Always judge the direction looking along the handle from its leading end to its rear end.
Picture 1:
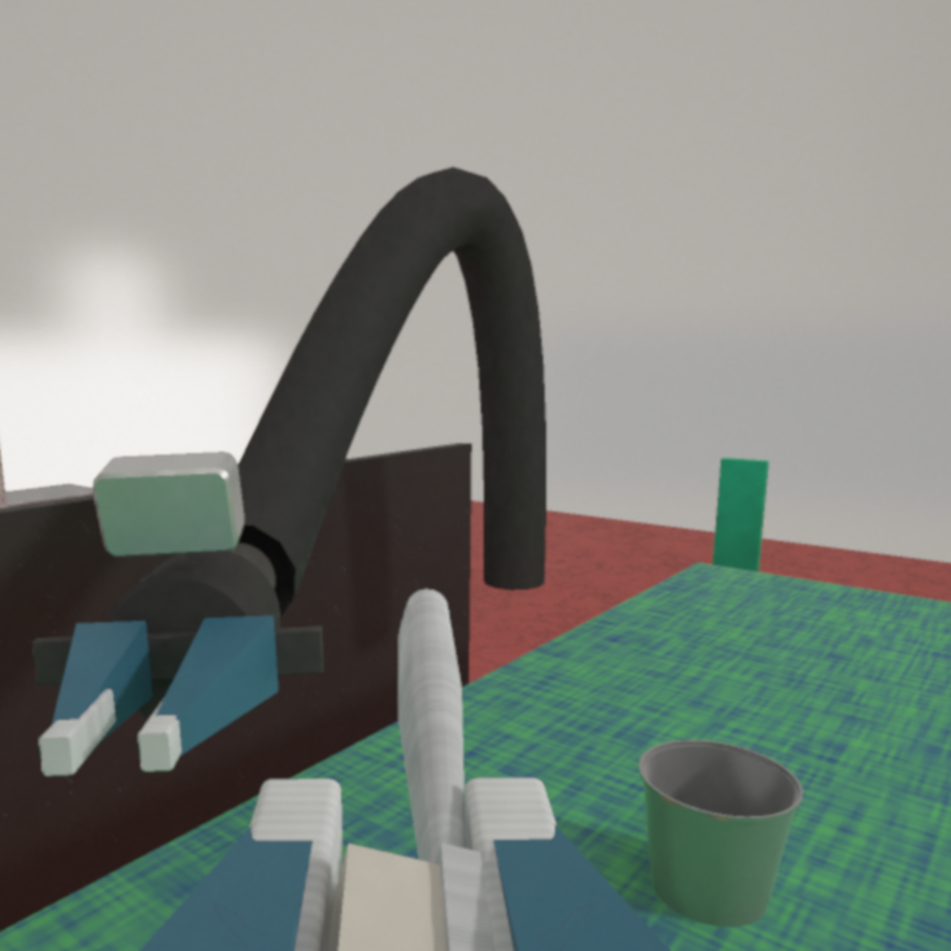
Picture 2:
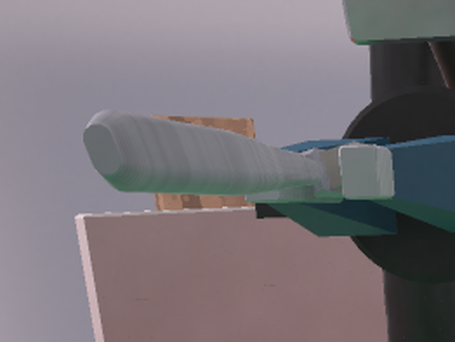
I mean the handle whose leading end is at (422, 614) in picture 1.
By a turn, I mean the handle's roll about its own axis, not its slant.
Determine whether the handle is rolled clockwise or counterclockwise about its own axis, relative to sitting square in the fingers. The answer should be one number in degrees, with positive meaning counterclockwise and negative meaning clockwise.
15
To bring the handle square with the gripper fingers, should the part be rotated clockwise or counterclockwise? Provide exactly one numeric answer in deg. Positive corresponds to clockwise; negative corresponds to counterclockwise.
15
